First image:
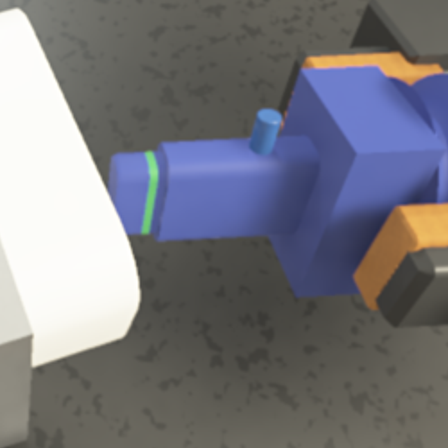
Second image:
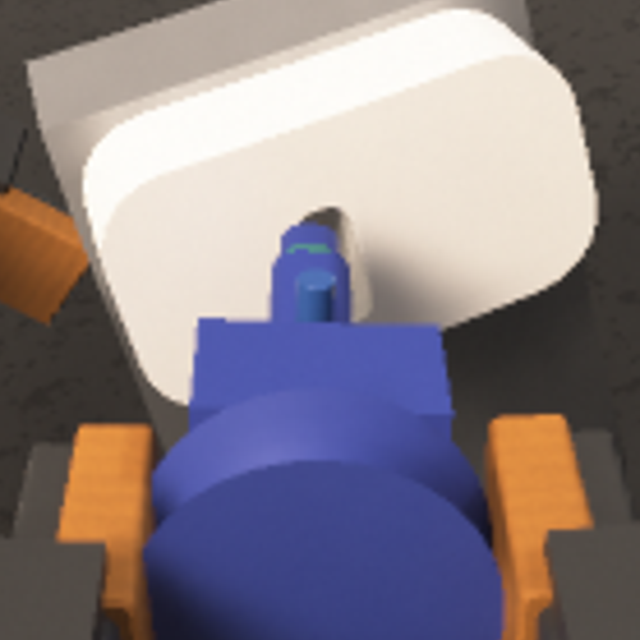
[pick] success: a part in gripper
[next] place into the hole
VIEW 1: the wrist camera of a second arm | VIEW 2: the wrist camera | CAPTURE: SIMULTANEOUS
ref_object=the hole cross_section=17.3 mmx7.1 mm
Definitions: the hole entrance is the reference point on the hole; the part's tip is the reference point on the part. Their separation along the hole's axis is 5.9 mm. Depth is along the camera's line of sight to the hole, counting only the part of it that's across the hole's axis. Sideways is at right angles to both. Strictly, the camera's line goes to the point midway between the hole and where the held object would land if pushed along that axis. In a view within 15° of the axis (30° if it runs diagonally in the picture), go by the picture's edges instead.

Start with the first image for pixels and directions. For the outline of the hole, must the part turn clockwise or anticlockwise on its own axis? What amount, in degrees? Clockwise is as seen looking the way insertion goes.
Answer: anticlockwise, 17.2°
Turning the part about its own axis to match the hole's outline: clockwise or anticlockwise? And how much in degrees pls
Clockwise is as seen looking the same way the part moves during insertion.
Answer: anticlockwise, 17.2°
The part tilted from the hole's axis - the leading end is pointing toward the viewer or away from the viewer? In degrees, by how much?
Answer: away, 6.0°
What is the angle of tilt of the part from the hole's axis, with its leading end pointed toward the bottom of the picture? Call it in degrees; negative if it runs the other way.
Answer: -13.6
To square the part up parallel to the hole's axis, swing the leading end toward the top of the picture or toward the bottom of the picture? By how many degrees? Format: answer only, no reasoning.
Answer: down, 13.6°
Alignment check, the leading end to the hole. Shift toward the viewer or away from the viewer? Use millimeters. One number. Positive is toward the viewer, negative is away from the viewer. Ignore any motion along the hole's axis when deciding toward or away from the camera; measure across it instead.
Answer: -4.8
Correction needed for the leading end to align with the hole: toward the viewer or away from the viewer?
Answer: away
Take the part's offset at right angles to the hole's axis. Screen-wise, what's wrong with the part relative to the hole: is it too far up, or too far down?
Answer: It's too far down on the screen.
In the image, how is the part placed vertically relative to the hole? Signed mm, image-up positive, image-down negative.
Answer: -2.6 mm
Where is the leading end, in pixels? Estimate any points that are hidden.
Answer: (111, 195)
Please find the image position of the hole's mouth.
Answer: (71, 192)
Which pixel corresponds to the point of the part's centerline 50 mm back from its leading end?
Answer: (387, 181)
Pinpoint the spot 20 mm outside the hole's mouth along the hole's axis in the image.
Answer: (169, 163)
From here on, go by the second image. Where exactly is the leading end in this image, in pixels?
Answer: (307, 281)
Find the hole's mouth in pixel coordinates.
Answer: (335, 268)
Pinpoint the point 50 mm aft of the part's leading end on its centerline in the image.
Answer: (313, 576)
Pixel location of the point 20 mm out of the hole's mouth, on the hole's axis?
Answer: (384, 349)
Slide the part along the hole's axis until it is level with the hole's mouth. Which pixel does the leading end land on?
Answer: (295, 258)
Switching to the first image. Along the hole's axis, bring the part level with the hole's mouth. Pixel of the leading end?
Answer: (81, 204)
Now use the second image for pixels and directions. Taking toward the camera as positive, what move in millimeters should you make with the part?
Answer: -4.0 mm
